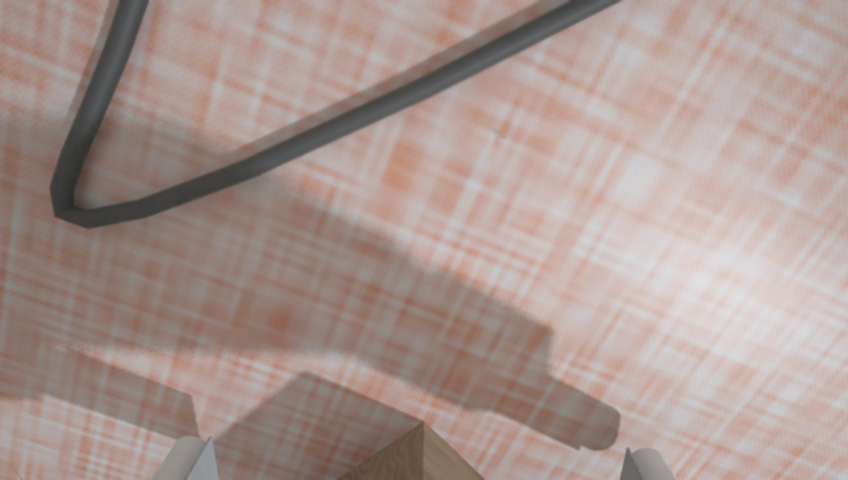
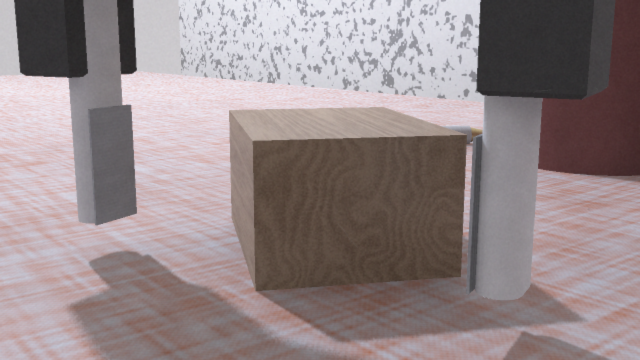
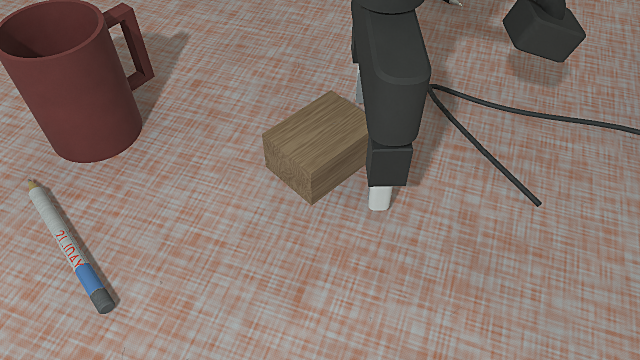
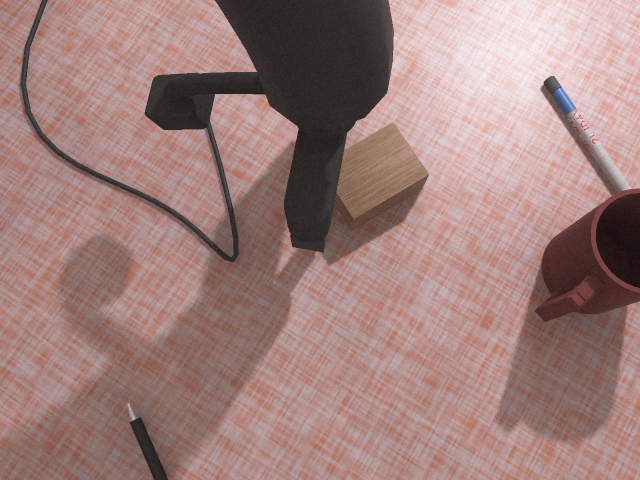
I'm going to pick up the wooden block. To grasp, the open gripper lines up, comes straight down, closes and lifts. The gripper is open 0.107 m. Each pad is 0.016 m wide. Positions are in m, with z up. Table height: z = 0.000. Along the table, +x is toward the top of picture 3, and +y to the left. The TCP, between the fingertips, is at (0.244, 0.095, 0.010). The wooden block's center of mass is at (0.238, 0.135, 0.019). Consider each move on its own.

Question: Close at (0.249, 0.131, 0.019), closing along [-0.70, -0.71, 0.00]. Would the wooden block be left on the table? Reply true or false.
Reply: false

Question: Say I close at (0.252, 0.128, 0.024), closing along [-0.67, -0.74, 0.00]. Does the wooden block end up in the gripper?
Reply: Yes

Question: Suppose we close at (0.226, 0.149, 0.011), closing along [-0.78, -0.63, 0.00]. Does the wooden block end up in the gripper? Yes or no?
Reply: Yes

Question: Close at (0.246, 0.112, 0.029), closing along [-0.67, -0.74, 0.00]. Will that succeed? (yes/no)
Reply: yes

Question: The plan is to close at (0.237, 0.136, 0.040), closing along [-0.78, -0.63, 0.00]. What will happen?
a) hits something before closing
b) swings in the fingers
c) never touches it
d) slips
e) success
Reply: c

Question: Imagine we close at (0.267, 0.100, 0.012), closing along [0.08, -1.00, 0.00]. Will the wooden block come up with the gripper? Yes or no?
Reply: No

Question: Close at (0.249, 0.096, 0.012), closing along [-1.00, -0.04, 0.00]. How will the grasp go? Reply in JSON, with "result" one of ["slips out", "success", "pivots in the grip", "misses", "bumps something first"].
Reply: {"result": "slips out"}

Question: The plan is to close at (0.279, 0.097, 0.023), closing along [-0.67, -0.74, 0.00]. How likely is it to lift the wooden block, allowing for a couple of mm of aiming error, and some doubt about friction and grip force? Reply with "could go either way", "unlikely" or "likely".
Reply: unlikely

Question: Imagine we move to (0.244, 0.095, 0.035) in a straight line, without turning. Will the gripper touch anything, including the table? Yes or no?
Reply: No

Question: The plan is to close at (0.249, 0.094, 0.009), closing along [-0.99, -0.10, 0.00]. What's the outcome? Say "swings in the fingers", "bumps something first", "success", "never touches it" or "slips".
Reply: slips
